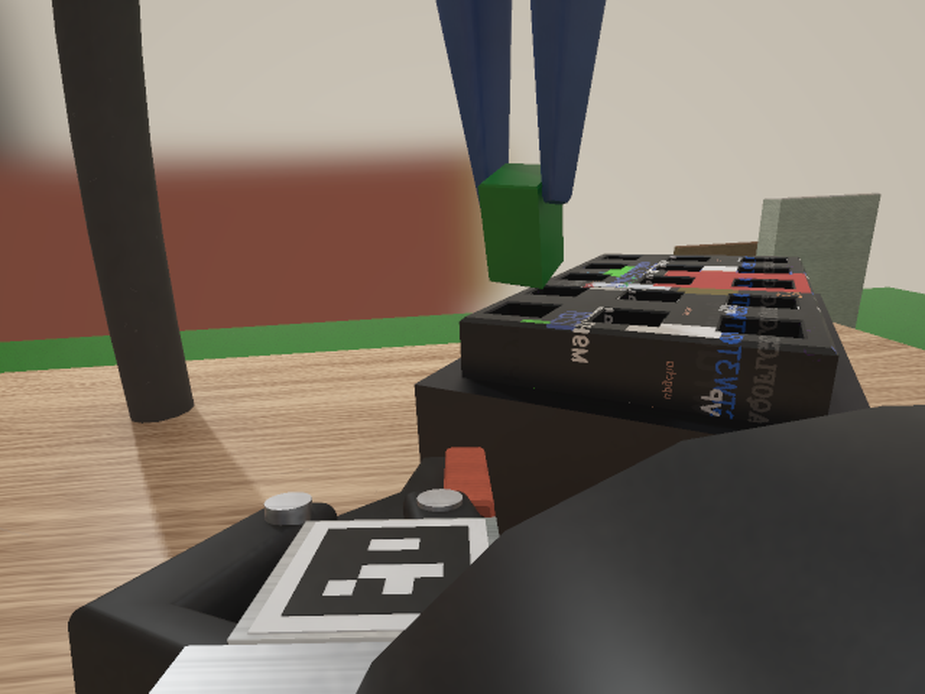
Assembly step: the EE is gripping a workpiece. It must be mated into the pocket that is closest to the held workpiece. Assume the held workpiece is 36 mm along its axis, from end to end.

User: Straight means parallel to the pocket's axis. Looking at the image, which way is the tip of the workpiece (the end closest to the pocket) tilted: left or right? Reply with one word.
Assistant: right
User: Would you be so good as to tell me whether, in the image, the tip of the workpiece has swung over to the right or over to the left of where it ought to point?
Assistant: It has swung 3° over to the right.
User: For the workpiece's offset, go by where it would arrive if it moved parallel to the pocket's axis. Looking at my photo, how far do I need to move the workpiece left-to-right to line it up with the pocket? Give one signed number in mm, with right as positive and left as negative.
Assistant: -1 mm
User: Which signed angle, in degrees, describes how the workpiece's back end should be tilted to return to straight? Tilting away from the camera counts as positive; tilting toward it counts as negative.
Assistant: +20°
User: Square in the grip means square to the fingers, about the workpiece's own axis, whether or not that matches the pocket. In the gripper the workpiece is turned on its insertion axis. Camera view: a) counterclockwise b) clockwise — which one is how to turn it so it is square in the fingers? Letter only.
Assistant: b
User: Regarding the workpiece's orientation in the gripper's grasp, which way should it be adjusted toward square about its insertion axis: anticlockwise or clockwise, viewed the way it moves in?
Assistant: Clockwise
